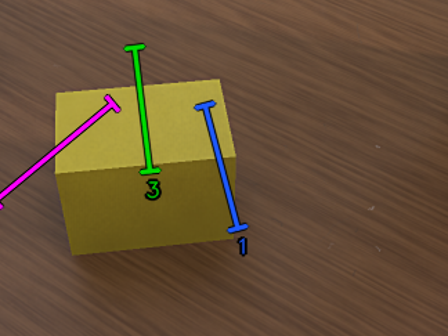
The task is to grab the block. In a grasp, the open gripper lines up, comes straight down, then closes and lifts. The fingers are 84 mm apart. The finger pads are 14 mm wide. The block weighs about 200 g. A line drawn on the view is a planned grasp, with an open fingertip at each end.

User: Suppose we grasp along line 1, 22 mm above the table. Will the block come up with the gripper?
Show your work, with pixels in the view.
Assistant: Open fingertips: [205, 105] and [237, 228]
Way in: clear.
The fingers overlap it by 33 mm from their tips.
Width at the pads: 51 mm
Once gripped, the pads press on it head-on.
Weight: about 200 g
Center of mass: [146, 166], 36 mm horizontally from the middle of where it's gripped
The pads can hold that.
Answer: Yes
